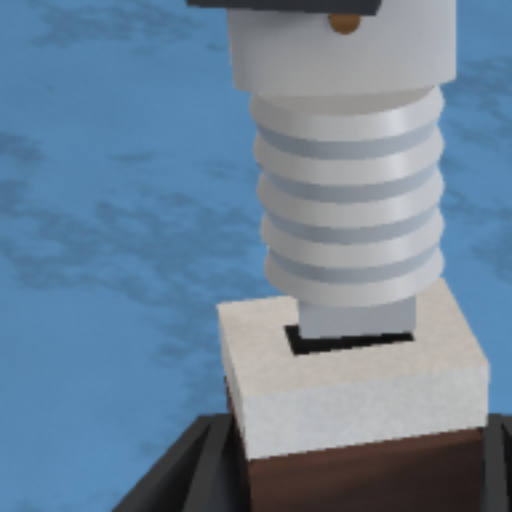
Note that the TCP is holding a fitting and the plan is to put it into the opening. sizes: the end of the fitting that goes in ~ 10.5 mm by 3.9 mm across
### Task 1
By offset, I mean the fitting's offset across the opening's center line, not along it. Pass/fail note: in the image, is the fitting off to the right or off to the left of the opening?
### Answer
Off to the right
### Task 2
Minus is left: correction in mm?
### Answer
-0.8 mm
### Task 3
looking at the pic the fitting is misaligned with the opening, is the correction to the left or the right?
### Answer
to the left
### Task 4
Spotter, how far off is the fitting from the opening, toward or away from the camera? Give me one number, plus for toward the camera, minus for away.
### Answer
+9.7 mm
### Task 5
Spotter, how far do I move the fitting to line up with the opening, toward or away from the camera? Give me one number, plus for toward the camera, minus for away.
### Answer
-9.7 mm
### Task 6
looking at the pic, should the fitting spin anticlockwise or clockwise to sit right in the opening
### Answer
anticlockwise
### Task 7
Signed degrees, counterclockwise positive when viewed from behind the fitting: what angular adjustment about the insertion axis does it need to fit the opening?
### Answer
+8
